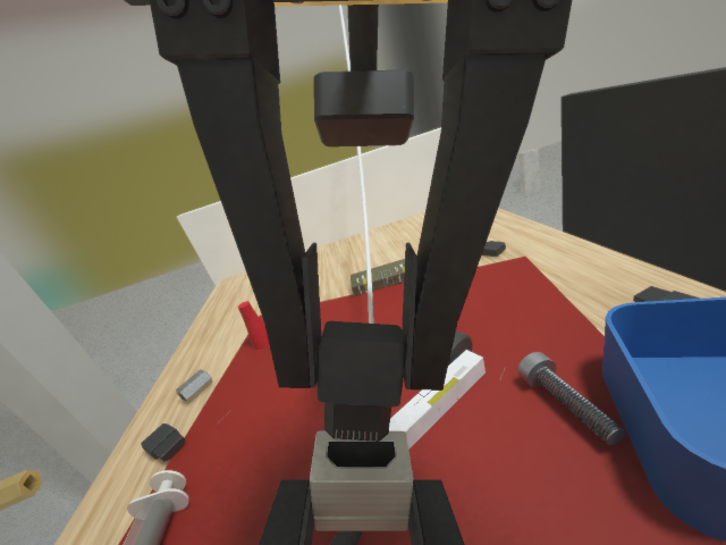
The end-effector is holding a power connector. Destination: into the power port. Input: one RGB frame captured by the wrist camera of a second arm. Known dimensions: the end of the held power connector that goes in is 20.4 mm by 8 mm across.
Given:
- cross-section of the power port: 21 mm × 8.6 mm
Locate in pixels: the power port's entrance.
(361, 453)
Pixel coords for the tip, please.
(356, 430)
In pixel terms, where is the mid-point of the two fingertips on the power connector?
(360, 372)
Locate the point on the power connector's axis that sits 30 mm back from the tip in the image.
(361, 350)
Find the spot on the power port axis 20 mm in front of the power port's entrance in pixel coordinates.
(361, 404)
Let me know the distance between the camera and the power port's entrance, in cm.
11.2 cm
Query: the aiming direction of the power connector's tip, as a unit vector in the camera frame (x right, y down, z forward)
[-0.05, 0.93, 0.36]
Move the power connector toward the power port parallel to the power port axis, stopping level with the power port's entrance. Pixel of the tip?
(356, 440)
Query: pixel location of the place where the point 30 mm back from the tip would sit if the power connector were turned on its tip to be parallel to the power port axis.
(356, 351)
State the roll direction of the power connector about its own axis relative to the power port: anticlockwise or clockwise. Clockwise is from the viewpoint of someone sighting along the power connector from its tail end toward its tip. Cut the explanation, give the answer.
clockwise
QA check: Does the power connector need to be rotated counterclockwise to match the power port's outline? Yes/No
Yes
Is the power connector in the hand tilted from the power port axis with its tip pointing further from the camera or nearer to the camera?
nearer
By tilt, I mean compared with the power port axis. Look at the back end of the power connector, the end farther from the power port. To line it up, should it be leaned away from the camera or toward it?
Toward it
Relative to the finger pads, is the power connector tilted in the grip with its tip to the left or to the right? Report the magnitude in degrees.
left, 3 degrees
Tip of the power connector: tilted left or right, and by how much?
Left by 3°
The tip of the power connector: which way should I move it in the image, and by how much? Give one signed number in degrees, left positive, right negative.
-3°
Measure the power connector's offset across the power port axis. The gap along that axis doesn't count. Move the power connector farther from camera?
No
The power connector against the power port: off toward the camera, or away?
away
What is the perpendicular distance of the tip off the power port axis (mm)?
5.0 mm
